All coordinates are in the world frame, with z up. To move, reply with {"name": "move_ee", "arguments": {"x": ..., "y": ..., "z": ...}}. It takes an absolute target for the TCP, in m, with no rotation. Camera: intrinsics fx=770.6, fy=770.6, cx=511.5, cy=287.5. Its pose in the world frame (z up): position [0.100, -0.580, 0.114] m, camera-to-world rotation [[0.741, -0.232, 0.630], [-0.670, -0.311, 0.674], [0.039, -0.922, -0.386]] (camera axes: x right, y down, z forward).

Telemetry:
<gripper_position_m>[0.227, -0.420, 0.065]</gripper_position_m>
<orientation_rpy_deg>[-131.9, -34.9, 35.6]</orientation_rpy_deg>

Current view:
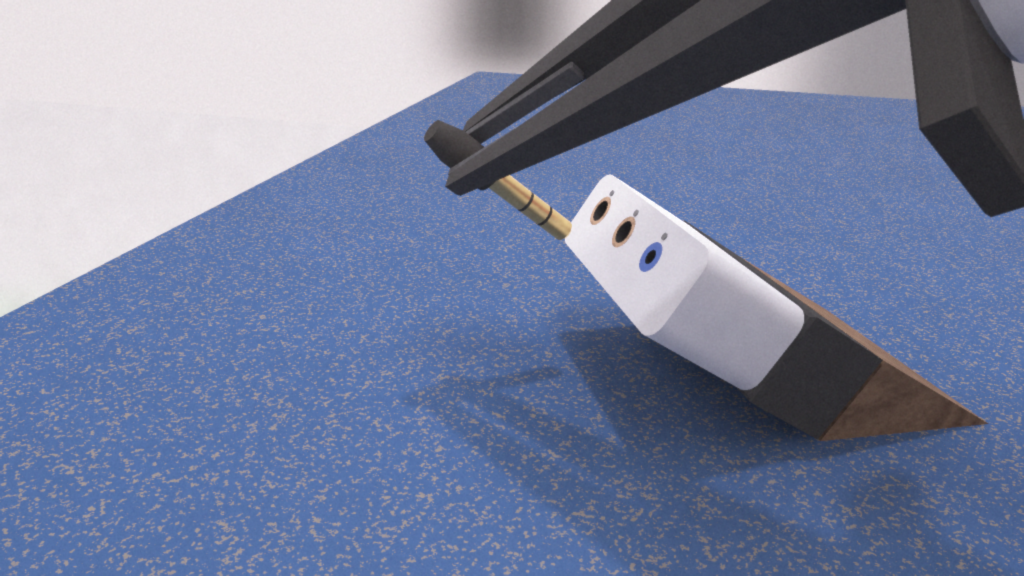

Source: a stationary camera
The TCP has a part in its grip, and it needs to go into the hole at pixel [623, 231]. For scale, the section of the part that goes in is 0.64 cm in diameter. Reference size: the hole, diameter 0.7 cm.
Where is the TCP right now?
[0.227, -0.420, 0.065]
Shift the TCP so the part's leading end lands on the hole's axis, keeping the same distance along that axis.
{"name": "move_ee", "arguments": {"x": 0.227, "y": -0.431, "z": 0.073}}
